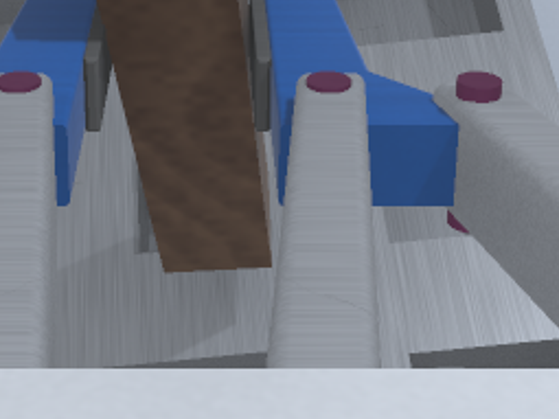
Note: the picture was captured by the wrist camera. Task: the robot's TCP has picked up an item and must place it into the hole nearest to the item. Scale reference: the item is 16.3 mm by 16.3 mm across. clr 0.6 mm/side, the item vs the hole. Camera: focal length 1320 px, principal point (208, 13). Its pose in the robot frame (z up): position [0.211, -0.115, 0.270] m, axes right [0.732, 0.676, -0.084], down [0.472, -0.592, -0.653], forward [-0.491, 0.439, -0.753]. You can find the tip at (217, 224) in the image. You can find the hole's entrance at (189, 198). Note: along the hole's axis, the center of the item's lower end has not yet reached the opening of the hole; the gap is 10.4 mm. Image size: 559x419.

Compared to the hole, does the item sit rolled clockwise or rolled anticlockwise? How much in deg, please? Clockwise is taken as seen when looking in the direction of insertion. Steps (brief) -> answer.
Across its tip, its midline runs from (165, 227) to (270, 221)
Matched to the hole, that would run from (165, 230) to (270, 218)
So it's rolled about 4° clockwise
Final answer: clockwise, 4 degrees

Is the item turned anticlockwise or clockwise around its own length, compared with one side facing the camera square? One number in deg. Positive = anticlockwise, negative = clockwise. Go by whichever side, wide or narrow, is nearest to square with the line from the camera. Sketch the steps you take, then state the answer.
Across its tip, its midline runs from (165, 227) to (270, 221)
Square to the camera, that would run from (165, 233) to (269, 214)
So it's rolled about 8° clockwise
Final answer: -8

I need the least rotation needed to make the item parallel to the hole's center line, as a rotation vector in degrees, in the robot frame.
[0, 1, 0]

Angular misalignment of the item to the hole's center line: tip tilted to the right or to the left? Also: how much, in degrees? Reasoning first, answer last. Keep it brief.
Tip at (217, 224)
30 mm back along its center line: (196, 107)
If it were straight, that would be at (200, 108)
The difference has a component of 3.5 px to the left
At about 7.26 px/mm, that's 3.5 / 7.26 = 0.5 mm
Its top leans asin(0.5 / 30) = 1° that way, so its tip points to the right
Final answer: right, 1 degree

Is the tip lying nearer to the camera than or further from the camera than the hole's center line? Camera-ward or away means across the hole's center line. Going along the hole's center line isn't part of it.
nearer

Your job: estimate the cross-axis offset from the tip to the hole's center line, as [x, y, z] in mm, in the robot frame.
[-11.9, 4.9, 0.0]

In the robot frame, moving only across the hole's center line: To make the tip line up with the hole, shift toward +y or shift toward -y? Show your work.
Move to the right ≈ -3.8 mm, along [0.63, 0.77, 0.00]
Move further from the camera ≈ 12.3 mm, along [-0.77, 0.63, 0.00]
y: -3.8 × 0.77 + 12.3 × 0.63 = 4.8 mm
Final answer: +y

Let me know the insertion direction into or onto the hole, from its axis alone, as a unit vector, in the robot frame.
[0.00, 0.00, -1.00]
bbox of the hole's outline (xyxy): [135, 150, 246, 249]
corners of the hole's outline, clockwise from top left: (135, 160), (237, 150), (246, 238), (139, 249)
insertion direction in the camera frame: [0.08, 0.65, 0.75]
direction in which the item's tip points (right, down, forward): [0.10, 0.66, 0.75]
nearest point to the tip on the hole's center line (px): (183, 163)
